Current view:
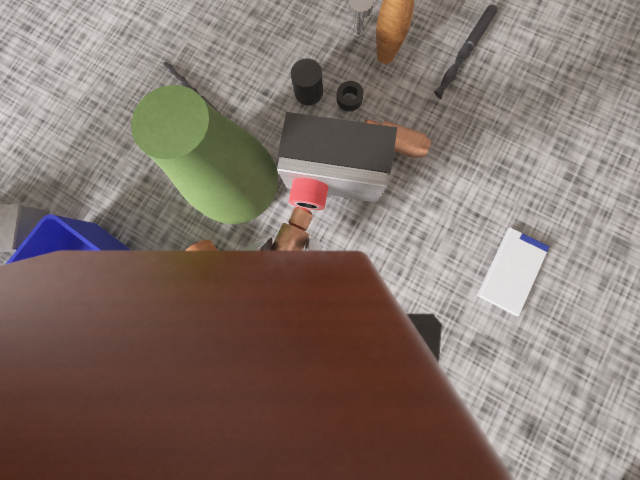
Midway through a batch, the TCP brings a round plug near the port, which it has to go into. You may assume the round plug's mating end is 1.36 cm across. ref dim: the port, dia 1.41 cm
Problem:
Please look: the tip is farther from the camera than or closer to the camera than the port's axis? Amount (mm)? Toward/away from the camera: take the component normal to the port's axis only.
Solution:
Hard to tell from this view: probably between 8.0 mm closer and 6.0 mm farther. A closer look or another angle would help.

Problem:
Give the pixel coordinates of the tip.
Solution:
(304, 209)

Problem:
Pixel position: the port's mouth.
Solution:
(306, 205)

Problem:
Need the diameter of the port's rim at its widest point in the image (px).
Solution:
21

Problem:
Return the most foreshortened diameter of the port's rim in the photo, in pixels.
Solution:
4

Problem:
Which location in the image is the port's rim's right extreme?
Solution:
(316, 207)

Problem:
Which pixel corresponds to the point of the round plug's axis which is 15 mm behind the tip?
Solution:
(295, 230)

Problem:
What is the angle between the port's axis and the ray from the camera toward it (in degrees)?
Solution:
78

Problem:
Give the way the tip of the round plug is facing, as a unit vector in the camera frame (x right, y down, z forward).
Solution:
[0.40, -0.91, 0.12]

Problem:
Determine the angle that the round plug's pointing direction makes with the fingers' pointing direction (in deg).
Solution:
75

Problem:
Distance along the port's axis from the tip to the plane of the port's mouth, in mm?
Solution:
3.6 mm

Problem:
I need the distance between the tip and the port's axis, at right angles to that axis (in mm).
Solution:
3.3
